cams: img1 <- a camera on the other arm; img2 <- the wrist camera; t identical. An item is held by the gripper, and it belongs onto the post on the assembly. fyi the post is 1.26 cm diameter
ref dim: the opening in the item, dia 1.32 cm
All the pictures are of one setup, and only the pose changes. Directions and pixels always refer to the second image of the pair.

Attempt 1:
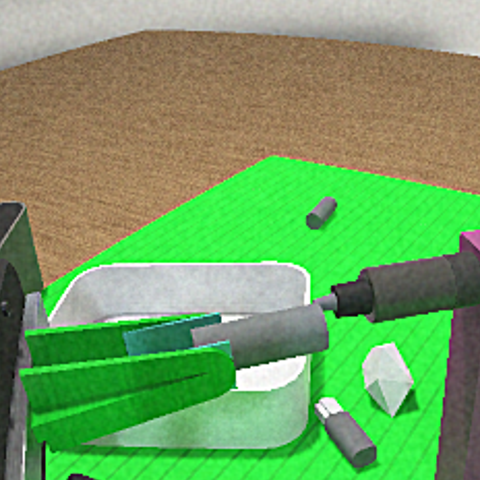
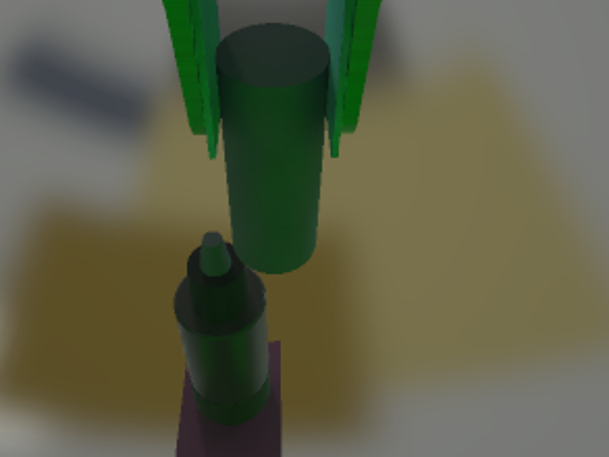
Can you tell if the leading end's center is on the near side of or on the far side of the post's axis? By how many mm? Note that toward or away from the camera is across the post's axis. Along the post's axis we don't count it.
Near side, 2 mm

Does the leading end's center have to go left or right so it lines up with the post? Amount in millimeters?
Left, 12 mm
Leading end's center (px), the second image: [274, 239]
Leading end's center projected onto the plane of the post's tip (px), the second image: [274, 241]
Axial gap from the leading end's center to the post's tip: 0 mm

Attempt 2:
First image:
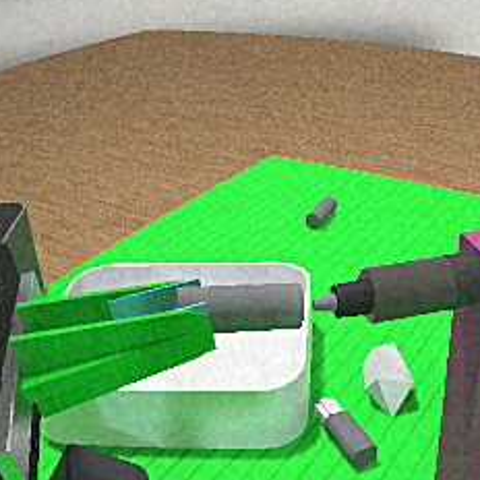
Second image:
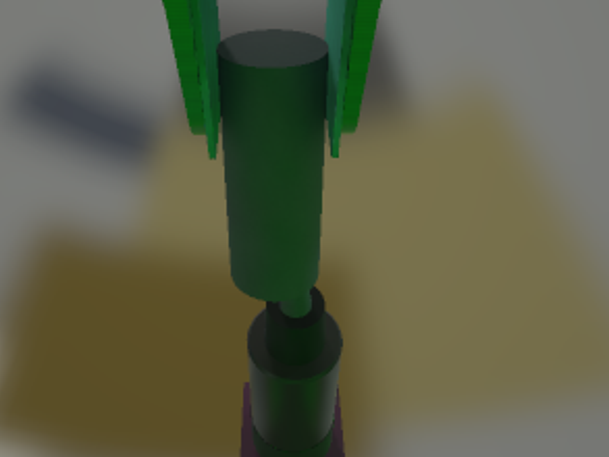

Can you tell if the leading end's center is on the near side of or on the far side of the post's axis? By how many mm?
Near side, 2 mm

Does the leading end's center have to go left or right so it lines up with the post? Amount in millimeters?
Right, 4 mm
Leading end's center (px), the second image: [274, 270]
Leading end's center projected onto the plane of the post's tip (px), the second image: [275, 285]
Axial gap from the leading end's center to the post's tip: 4 mm

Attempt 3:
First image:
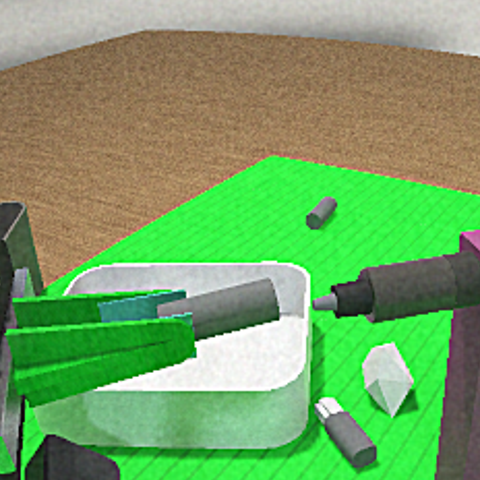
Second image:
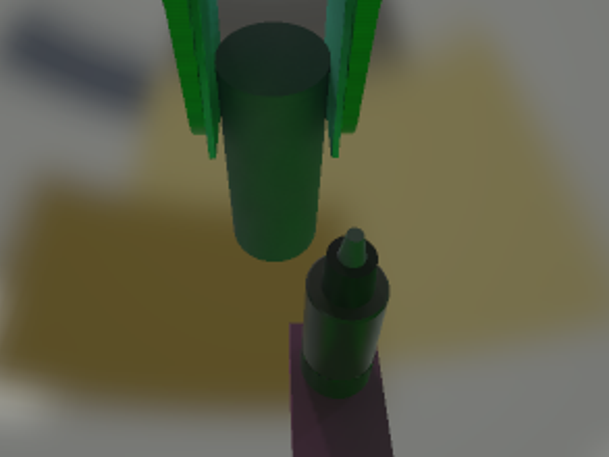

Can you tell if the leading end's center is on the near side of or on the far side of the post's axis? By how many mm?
Near side, 7 mm

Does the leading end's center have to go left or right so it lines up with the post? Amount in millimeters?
Right, 16 mm
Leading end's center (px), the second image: [274, 226]
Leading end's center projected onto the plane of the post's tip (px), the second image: [275, 256]
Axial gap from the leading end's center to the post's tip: 10 mm
